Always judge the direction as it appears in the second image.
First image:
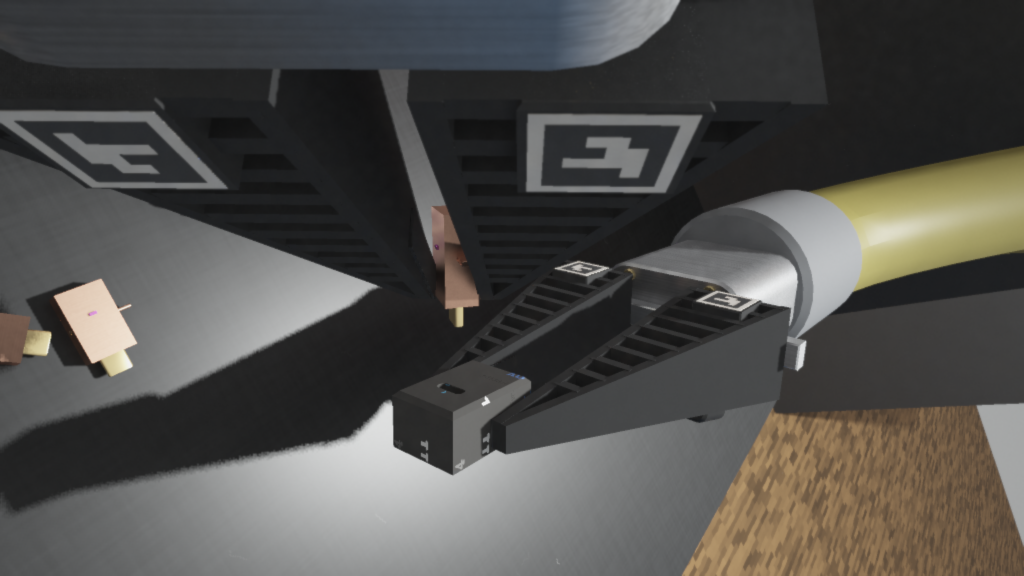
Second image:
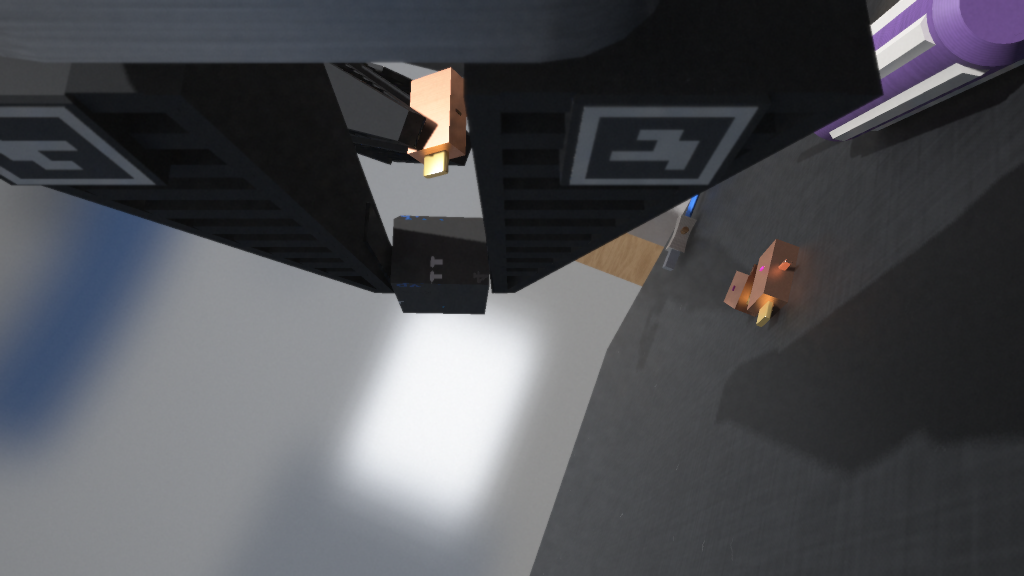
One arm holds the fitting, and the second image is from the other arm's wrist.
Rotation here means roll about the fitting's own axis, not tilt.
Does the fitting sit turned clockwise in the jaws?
yes
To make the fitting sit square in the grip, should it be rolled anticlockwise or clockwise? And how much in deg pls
anticlockwise, 20°
